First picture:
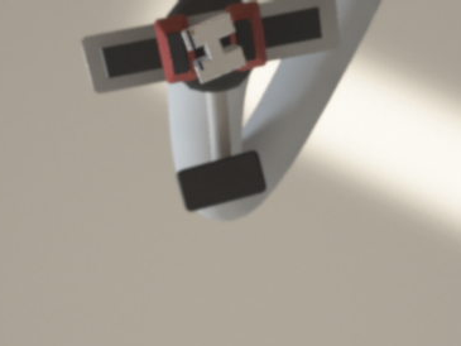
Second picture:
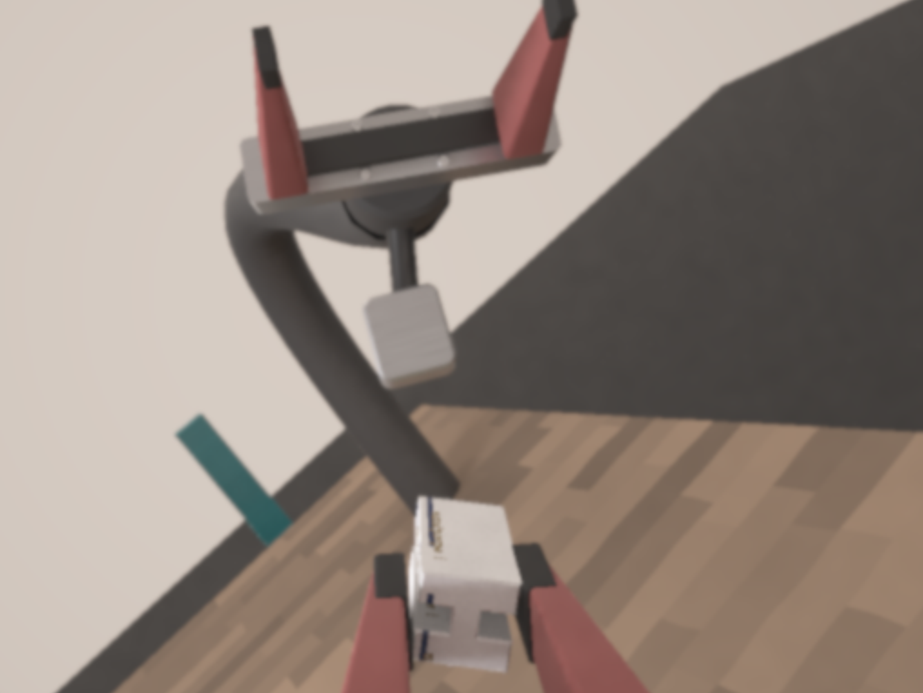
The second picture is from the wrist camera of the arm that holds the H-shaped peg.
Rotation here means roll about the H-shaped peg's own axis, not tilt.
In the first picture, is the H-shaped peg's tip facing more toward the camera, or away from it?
toward
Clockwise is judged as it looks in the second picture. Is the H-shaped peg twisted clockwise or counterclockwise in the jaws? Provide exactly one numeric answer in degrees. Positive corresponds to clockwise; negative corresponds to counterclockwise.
+11
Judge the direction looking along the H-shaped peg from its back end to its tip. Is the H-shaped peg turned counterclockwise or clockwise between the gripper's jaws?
clockwise
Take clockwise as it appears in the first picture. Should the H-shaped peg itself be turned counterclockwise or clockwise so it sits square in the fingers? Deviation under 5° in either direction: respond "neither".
clockwise
